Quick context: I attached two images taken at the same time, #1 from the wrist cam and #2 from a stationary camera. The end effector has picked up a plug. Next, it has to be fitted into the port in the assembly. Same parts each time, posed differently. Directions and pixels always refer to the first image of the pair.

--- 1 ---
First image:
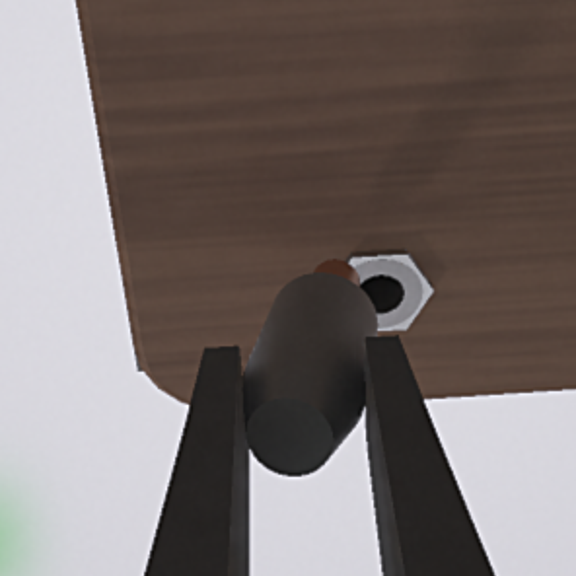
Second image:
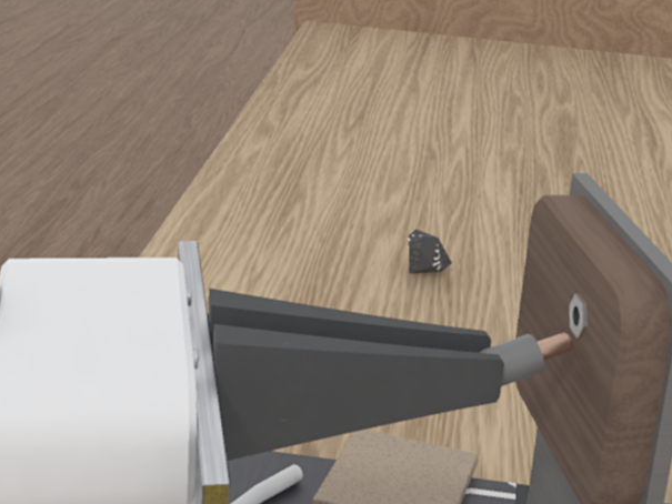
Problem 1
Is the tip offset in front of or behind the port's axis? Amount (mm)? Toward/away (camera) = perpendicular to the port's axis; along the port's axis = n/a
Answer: 6 mm in front

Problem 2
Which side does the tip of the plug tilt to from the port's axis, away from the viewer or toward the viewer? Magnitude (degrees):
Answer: 14.4° away
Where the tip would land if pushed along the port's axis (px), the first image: (334, 262)
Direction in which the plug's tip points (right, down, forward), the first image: [0.15, -0.25, 0.96]

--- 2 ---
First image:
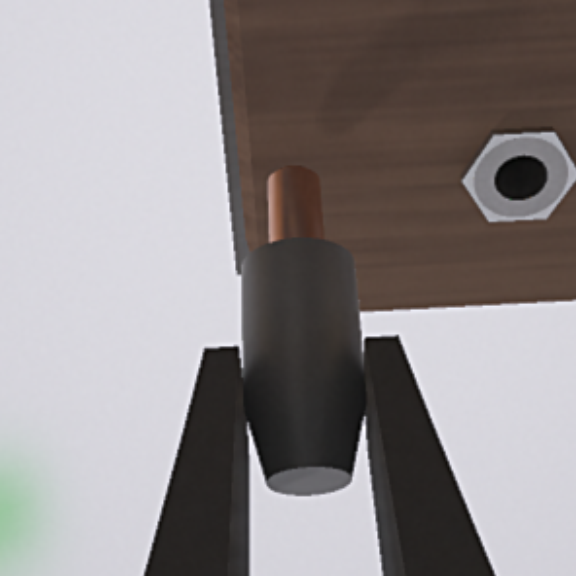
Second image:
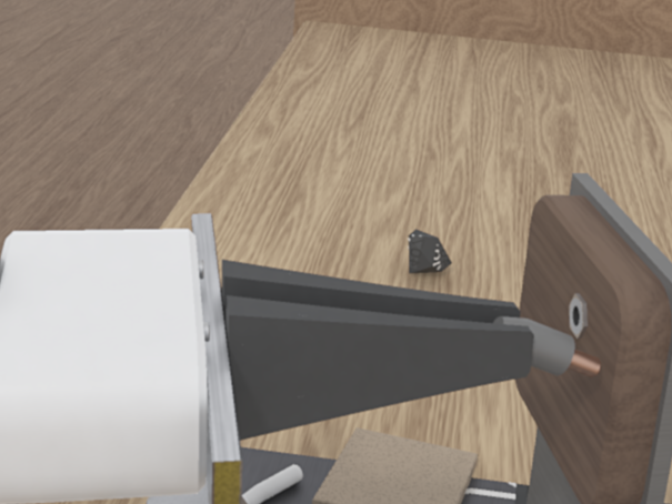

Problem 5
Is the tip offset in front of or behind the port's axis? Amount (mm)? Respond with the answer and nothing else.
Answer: 8 mm in front

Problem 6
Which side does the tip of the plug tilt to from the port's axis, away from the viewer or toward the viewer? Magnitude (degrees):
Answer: 22.2° toward
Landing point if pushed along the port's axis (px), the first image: (293, 165)
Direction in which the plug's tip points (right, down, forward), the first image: [-0.05, -0.78, 0.63]

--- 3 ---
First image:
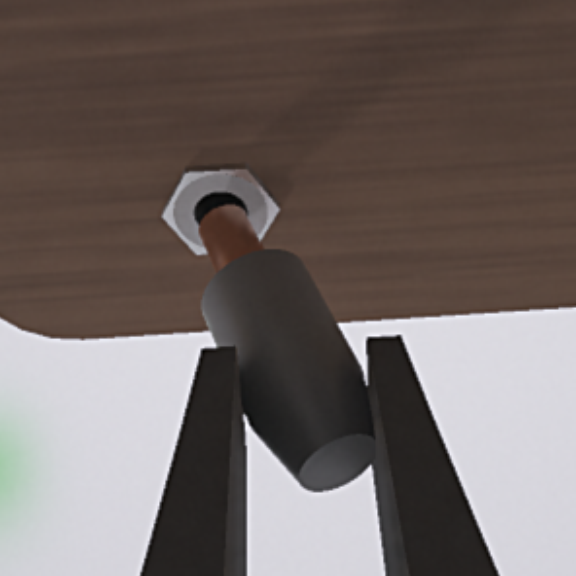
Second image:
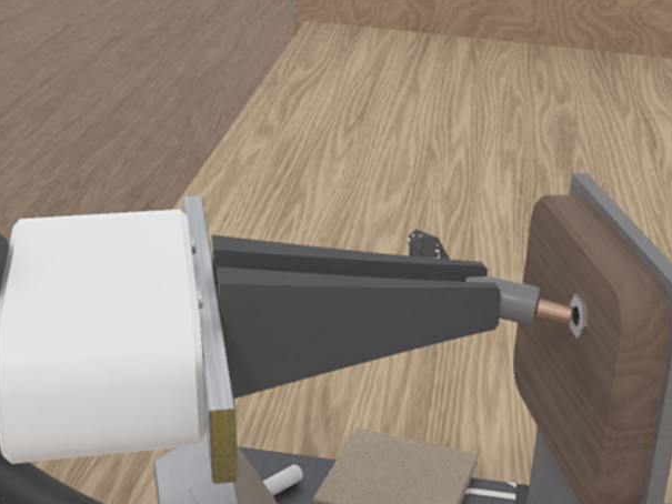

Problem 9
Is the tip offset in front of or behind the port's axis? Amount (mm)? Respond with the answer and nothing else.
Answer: 0 mm

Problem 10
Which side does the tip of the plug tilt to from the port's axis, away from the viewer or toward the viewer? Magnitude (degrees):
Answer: 4.3° toward
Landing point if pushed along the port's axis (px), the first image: (220, 214)
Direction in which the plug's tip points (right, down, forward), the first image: [-0.38, -0.56, 0.74]

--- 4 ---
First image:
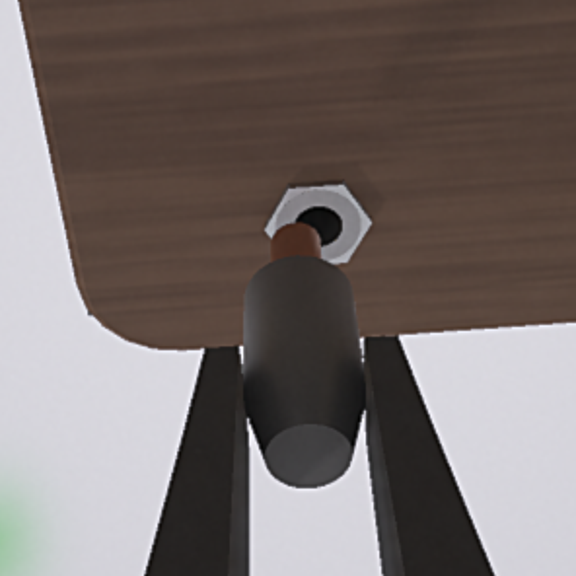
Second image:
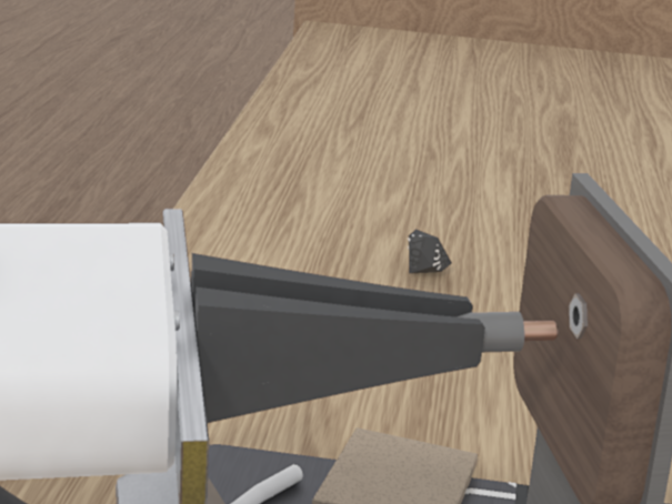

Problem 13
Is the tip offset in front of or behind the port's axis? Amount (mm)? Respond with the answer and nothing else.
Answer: 3 mm in front

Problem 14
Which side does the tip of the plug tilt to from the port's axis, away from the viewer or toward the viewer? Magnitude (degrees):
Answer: 0.5° away
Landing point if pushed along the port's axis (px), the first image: (293, 207)
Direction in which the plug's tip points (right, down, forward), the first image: [-0.04, -0.45, 0.89]

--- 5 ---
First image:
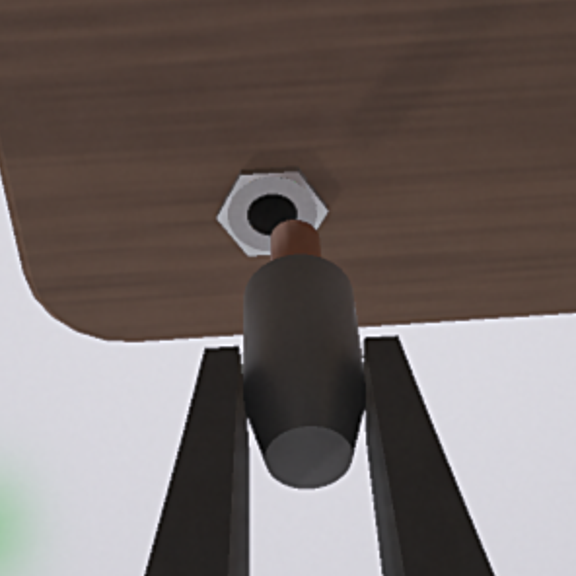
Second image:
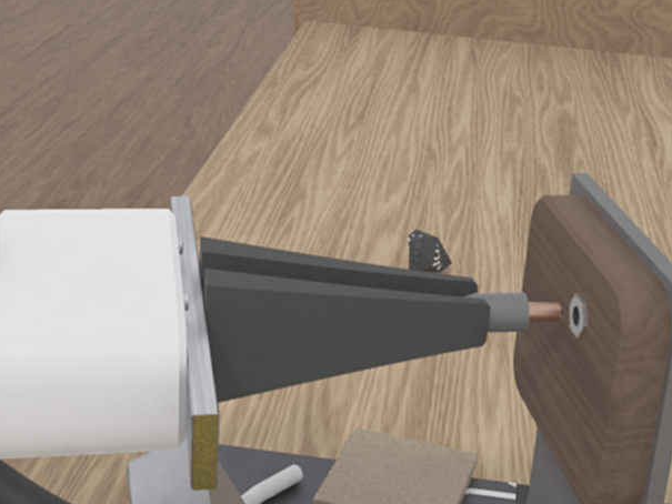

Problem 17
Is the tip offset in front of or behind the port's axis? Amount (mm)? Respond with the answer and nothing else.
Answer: 0 mm

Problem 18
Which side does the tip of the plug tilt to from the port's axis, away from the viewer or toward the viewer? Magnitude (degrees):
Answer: 0.0°
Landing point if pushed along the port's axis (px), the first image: (293, 216)
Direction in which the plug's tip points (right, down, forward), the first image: [-0.05, -0.47, 0.88]
